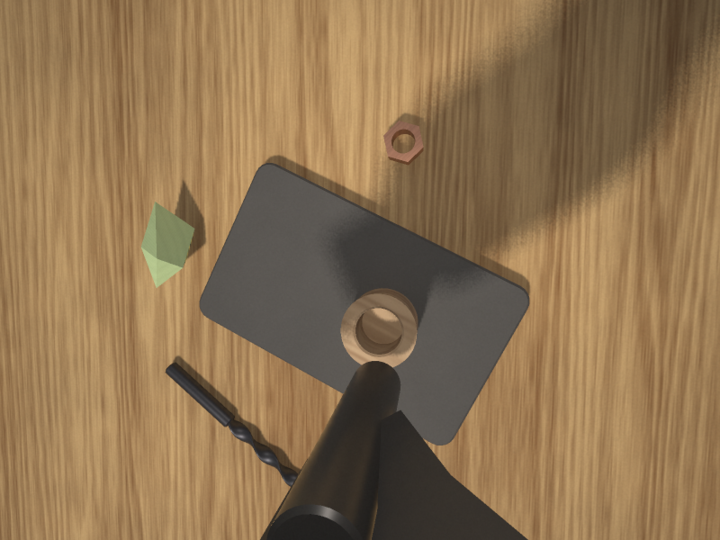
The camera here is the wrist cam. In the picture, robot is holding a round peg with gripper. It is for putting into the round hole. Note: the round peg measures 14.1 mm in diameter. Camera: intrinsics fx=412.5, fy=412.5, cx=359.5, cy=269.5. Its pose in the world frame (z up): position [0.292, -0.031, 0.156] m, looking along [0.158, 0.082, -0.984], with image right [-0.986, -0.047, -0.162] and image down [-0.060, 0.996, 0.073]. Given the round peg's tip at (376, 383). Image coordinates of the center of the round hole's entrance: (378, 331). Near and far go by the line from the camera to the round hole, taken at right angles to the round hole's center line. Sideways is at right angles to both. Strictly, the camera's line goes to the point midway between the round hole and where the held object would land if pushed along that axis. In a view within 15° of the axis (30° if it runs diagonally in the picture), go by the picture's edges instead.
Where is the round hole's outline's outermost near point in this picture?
(387, 310)
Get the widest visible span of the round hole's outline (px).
47
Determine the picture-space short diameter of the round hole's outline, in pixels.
46
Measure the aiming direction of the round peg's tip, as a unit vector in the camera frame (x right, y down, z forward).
[0.16, -0.07, 0.98]
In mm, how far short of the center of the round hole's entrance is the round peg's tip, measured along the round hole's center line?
Unclear from nearly end-on: about 4 to 19 mm. A look from the side would settle it.
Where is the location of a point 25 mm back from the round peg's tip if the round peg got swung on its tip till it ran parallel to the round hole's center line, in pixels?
(363, 420)
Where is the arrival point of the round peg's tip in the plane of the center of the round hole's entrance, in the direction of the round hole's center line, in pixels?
(382, 366)
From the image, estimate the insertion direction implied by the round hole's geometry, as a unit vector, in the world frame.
[0.00, 0.00, -1.00]
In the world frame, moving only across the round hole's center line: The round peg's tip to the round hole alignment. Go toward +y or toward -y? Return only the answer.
-y
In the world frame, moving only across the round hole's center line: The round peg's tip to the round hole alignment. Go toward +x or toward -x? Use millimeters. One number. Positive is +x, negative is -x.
+2.1
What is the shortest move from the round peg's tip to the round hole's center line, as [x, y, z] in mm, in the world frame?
[2.1, -11.4, 0.0]
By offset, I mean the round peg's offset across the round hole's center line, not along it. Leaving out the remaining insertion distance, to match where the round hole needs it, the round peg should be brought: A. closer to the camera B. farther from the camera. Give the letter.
A
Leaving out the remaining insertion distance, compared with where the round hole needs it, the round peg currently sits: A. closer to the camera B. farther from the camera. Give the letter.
B
